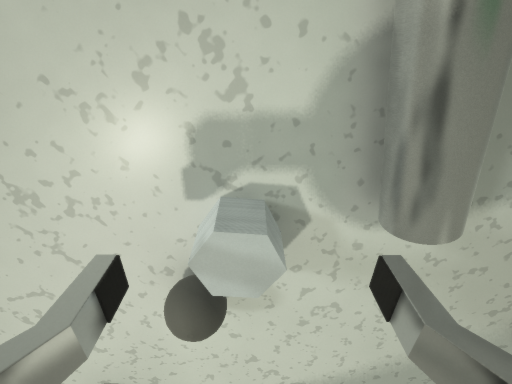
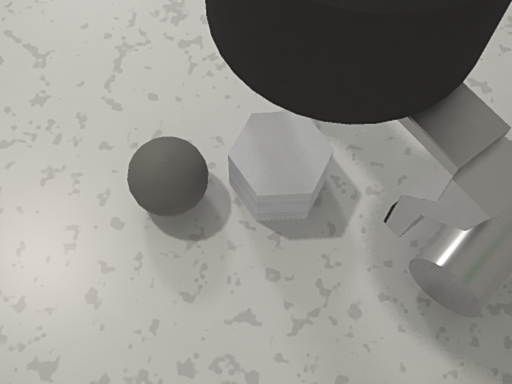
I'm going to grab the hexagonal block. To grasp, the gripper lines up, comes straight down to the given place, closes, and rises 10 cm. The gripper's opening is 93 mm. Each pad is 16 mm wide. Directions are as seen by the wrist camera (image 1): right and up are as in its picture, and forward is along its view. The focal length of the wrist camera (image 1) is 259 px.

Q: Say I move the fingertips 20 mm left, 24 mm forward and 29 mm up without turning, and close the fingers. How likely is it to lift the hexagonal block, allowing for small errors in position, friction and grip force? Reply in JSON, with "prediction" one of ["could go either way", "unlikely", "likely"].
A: {"prediction": "unlikely"}
